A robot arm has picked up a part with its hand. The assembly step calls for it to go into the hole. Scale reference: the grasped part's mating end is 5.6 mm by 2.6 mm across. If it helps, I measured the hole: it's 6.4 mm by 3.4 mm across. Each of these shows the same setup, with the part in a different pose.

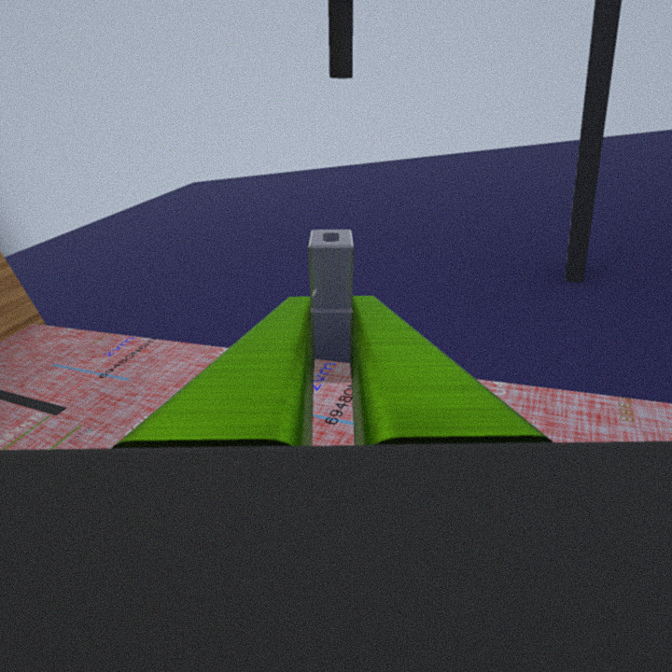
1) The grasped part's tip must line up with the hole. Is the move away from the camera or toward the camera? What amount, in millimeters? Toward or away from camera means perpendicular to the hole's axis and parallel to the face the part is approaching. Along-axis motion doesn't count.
toward, 2.2 mm
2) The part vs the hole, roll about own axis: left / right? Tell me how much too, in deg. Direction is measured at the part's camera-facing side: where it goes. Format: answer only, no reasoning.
left, 24°
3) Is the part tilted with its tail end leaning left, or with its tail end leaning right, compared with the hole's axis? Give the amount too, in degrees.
0°

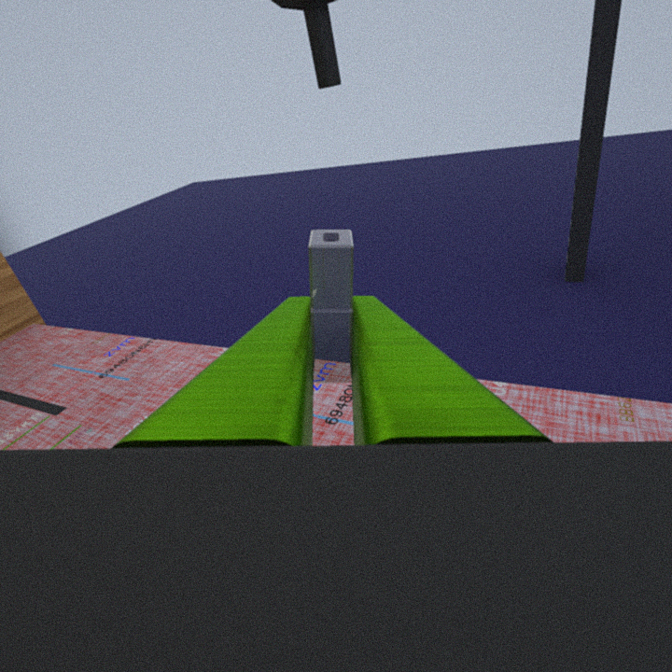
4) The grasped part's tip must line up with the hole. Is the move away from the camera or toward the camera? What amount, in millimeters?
toward, 4.1 mm
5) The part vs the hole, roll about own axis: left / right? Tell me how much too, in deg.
left, 26°
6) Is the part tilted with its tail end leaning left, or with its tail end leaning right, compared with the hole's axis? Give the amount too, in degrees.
left, 11°

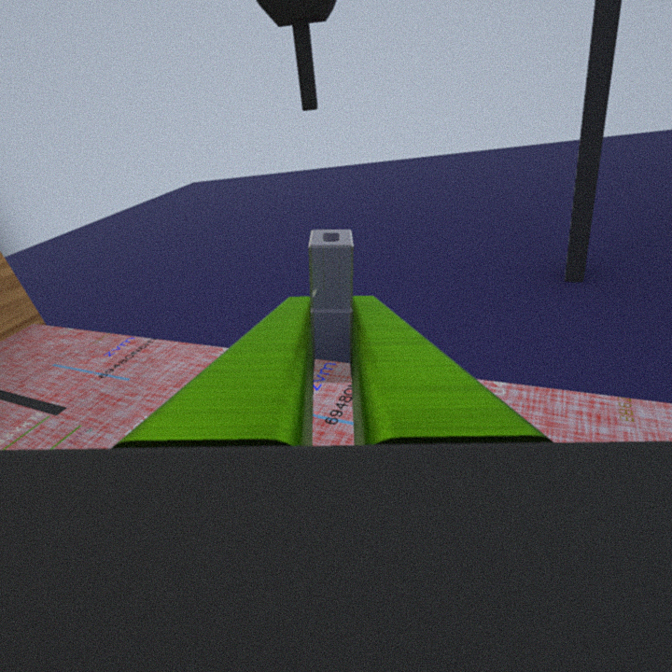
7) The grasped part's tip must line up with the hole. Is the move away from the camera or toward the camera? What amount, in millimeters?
away, 2.4 mm
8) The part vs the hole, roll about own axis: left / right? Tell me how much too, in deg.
0°
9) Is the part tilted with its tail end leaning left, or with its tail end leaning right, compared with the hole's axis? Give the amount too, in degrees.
left, 5°

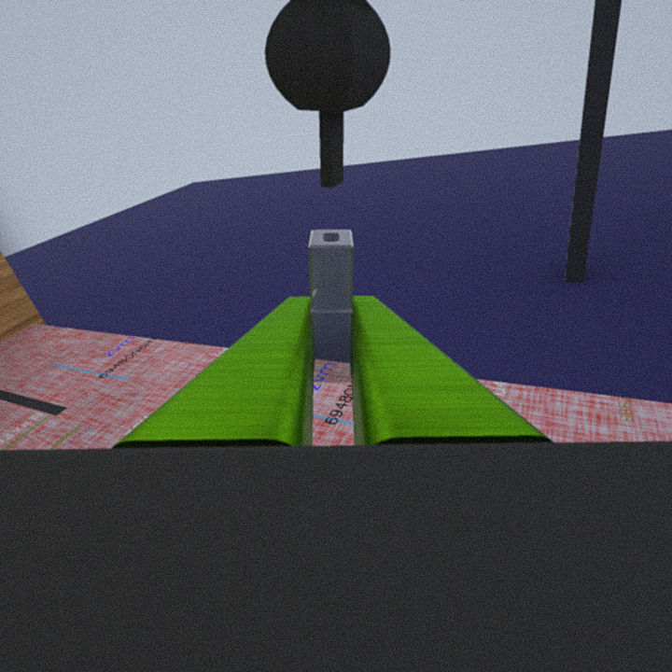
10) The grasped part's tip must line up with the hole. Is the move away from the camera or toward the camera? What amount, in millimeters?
away, 3.1 mm
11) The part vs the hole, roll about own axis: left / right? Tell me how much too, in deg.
left, 25°
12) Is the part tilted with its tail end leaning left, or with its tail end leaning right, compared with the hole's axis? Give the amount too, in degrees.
0°

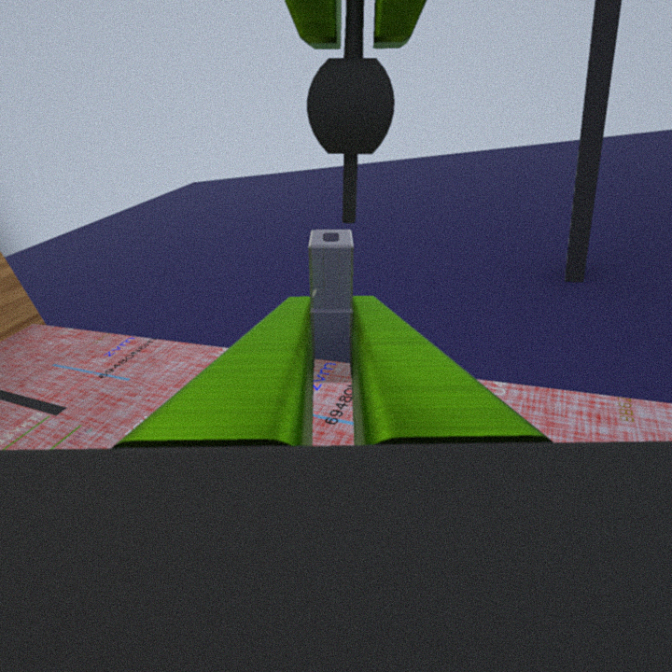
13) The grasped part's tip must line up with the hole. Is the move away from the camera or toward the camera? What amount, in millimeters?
away, 0.1 mm
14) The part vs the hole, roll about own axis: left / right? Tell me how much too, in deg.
left, 4°
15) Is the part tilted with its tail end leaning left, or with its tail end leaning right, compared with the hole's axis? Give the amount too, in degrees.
right, 1°

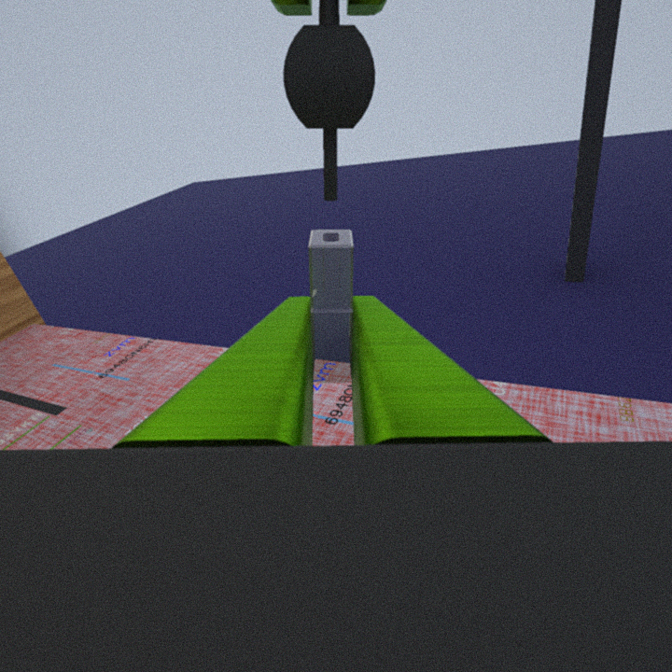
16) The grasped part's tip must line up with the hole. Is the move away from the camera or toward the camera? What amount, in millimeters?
0.0 mm
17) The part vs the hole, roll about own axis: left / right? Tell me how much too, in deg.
0°
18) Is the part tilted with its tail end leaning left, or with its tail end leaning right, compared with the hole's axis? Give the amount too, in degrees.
0°
